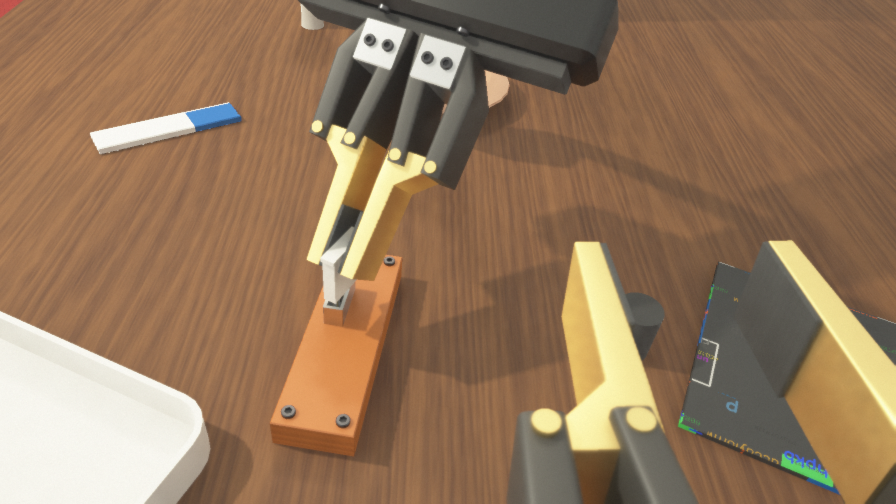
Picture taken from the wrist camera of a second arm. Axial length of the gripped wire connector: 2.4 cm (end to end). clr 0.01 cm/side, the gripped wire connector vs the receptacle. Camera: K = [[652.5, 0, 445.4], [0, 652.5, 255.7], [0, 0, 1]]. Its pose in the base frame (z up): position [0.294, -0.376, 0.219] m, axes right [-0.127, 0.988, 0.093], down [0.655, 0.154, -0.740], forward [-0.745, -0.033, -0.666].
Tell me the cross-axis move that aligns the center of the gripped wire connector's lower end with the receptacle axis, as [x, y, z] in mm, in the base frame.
[-4.5, -3.0, 0.0]
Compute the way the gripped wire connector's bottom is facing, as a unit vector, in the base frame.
[0.00, 0.00, -1.00]
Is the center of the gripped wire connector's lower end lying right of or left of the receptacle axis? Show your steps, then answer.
Bottom at (343, 286), receptacle at (339, 288)
Gap along the axis ≈ 6.6 mm
Pushed straight in, it lands at (343, 297)
Its miss has a component of 4.1 px right
Scale that way ≈ 2.35 px/mm
Offset = 4.1 / 2.35 = 1.7 mm
Answer: Right
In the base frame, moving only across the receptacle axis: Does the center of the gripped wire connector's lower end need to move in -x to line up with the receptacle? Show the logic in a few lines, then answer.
Move right ≈ -1.8 mm, along [-0.26, 0.97, 0.00]
Move away from the camera ≈ 5.1 mm, along [-0.97, -0.26, 0.00]
x: -1.8 × -0.26 + 5.1 × -0.97 = -4.5 mm
Answer: Yes
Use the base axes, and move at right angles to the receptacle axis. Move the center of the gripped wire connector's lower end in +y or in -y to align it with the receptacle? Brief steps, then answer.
Move right ≈ -1.8 mm, along [-0.26, 0.97, 0.00]
Move away from the camera ≈ 5.1 mm, along [-0.97, -0.26, 0.00]
y: -1.8 × 0.97 + 5.1 × -0.26 = -3.1 mm
Answer: -y
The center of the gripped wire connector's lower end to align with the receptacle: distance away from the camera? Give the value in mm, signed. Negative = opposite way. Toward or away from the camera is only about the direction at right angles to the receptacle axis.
5.1
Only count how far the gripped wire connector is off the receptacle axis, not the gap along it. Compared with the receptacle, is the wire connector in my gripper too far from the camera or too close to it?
It's too close to the camera.
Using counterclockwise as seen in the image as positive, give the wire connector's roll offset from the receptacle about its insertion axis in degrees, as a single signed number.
-19
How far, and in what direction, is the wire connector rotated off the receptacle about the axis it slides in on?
19 degrees clockwise
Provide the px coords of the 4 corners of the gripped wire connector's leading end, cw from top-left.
(351, 269), (362, 274), (335, 304), (324, 299)
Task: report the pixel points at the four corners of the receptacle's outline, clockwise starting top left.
(339, 271), (351, 273), (340, 307), (326, 305)
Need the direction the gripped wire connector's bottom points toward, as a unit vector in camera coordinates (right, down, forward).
[-0.09, 0.74, 0.67]
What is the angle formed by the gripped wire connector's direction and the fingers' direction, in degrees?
42 deg
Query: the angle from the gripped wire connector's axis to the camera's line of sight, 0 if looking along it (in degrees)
45 deg
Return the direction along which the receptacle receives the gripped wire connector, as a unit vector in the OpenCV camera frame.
[-0.09, 0.74, 0.67]
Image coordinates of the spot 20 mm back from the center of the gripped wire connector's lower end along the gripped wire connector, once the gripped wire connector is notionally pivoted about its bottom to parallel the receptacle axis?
(343, 251)
